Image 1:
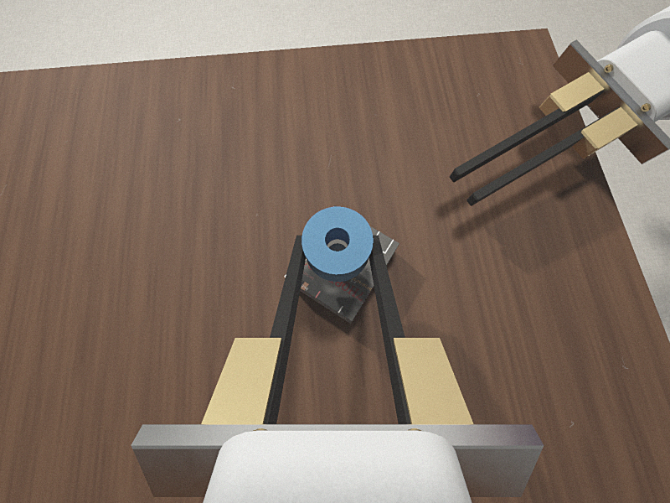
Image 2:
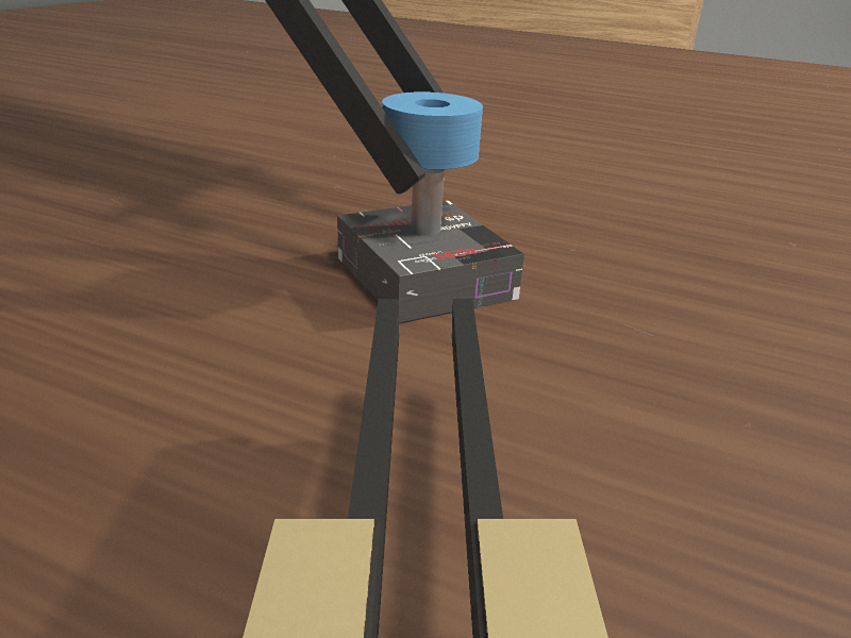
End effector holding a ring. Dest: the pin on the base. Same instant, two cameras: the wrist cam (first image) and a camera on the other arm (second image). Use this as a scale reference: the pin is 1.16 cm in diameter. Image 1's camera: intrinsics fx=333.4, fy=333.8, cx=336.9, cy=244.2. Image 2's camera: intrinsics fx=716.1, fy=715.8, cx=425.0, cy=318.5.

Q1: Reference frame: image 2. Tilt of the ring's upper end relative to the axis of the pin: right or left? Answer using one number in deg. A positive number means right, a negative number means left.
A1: 0
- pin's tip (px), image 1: (337, 253)
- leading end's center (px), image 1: (337, 250)
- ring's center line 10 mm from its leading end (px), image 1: (337, 244)
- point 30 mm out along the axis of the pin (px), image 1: (337, 235)
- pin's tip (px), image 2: (428, 168)
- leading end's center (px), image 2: (429, 154)
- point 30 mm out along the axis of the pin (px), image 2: (433, 84)
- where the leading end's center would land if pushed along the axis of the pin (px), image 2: (429, 168)
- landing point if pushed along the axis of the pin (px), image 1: (337, 252)
